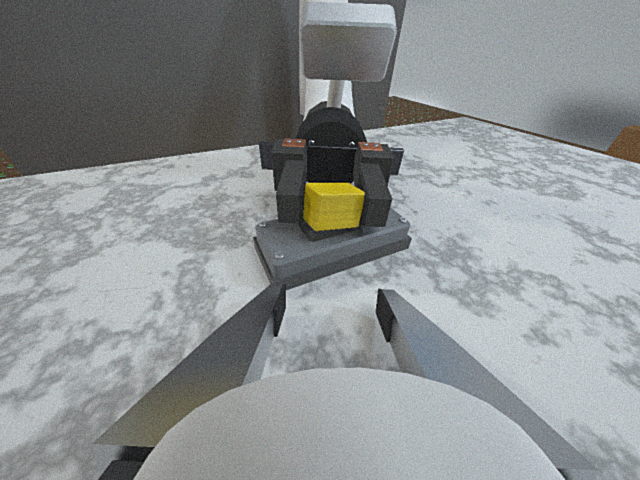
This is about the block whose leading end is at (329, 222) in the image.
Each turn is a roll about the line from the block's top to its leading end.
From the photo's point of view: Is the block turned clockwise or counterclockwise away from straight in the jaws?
Counterclockwise
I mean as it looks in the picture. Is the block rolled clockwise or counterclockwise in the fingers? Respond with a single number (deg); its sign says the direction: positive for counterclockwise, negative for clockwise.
+27
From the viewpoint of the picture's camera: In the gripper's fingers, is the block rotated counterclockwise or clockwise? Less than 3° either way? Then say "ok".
Counterclockwise
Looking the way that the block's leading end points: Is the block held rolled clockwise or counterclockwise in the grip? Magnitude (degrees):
Counterclockwise, 27°
